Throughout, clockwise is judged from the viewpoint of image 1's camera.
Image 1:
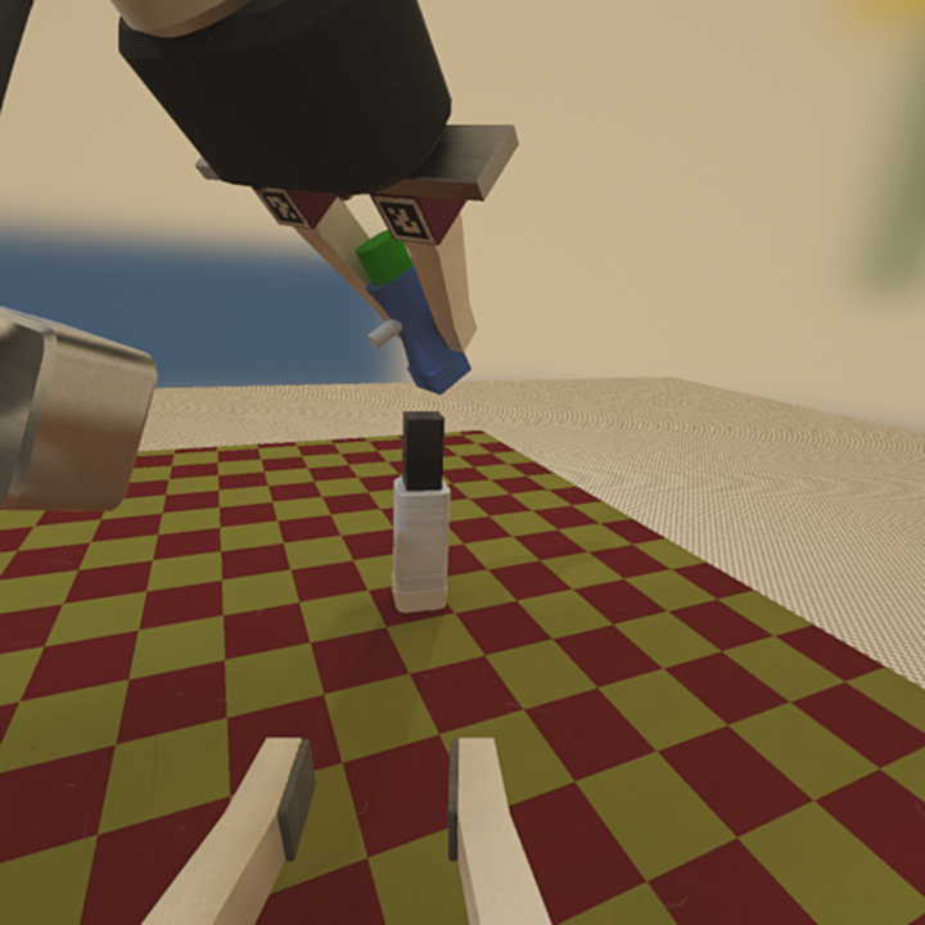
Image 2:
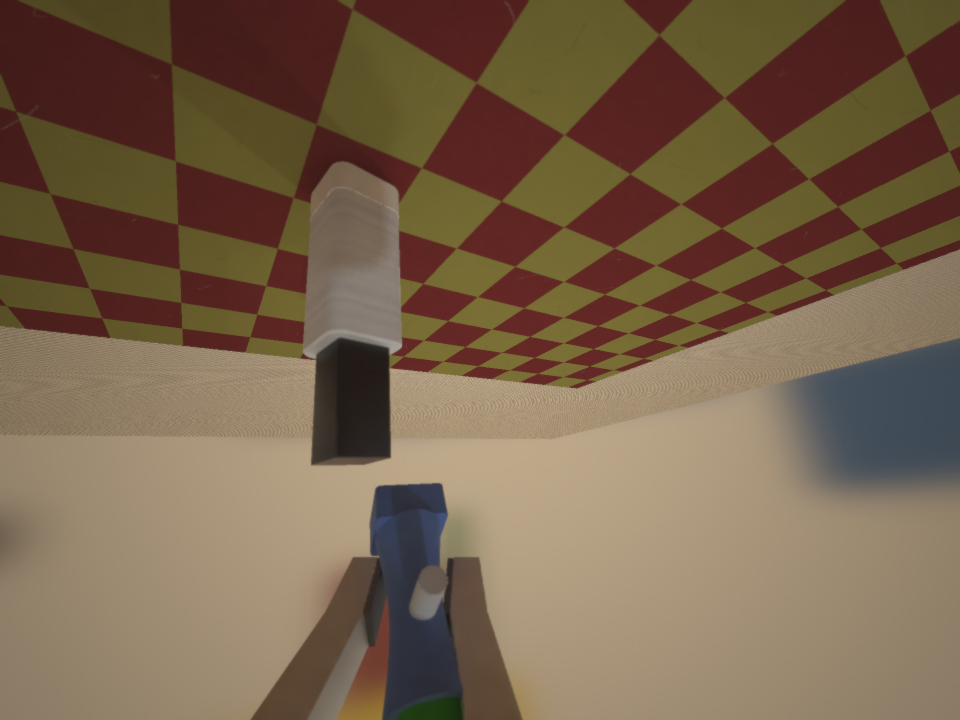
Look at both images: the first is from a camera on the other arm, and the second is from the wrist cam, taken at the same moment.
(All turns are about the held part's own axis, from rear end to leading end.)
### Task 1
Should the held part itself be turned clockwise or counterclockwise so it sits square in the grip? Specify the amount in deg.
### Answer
Counterclockwise, 15 degrees
